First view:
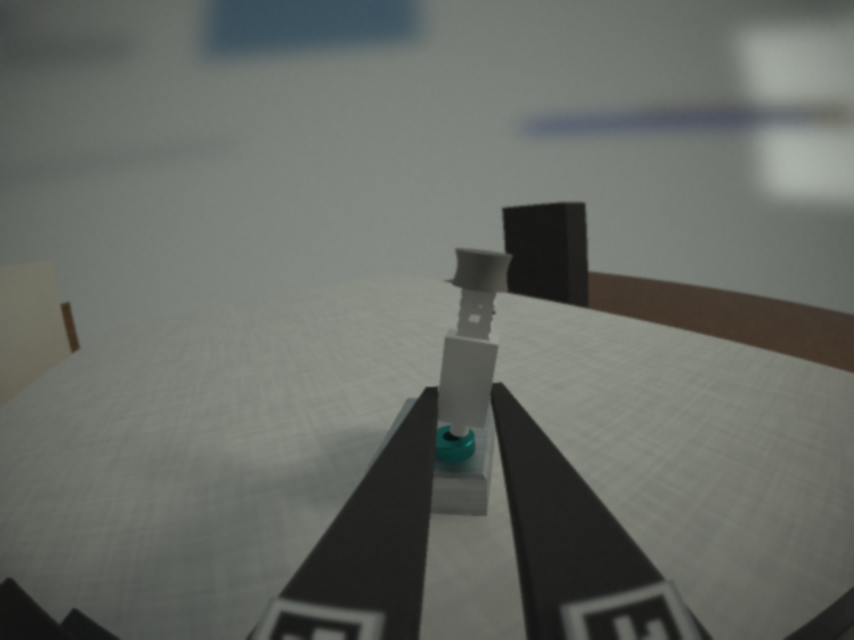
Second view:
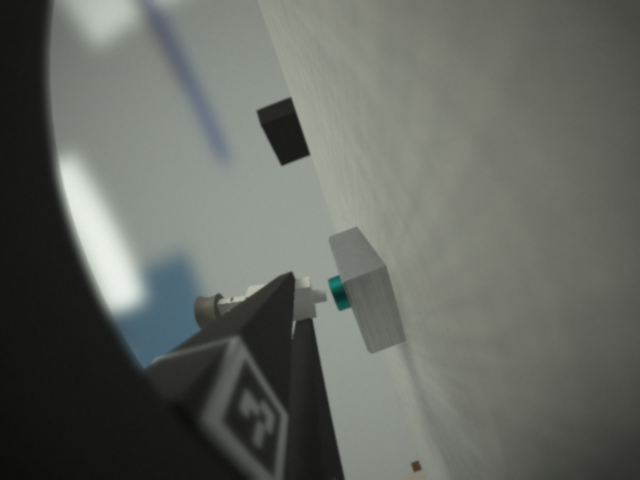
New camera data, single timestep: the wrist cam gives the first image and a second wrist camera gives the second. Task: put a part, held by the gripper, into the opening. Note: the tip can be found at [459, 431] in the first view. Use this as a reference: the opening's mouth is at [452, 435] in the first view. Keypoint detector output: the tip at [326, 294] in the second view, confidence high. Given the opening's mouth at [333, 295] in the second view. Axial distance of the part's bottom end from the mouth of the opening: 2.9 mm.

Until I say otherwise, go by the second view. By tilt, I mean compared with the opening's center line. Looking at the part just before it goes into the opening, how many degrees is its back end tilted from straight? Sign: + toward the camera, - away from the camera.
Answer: +4°
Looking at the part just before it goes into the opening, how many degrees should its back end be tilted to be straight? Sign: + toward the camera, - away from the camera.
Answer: -4°
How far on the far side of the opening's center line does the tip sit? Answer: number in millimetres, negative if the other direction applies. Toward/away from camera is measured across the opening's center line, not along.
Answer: -3
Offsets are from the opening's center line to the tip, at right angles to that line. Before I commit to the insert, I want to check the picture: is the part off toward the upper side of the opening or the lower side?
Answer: It's off toward the upper side in the picture.
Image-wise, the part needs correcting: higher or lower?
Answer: Lower
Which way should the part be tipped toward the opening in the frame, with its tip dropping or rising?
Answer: rising
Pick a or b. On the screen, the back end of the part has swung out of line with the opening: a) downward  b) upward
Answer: b
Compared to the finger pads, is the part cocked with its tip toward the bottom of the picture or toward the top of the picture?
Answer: Down
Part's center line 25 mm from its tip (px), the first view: [469, 365]
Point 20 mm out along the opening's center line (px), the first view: [448, 385]
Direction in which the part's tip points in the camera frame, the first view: [-0.09, 0.96, 0.27]
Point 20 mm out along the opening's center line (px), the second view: [293, 309]
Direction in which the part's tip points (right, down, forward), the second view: [0.98, -0.18, 0.00]
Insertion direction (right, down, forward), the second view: [0.94, -0.35, -0.04]
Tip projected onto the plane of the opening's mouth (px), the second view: [332, 292]
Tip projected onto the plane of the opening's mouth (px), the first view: [459, 438]
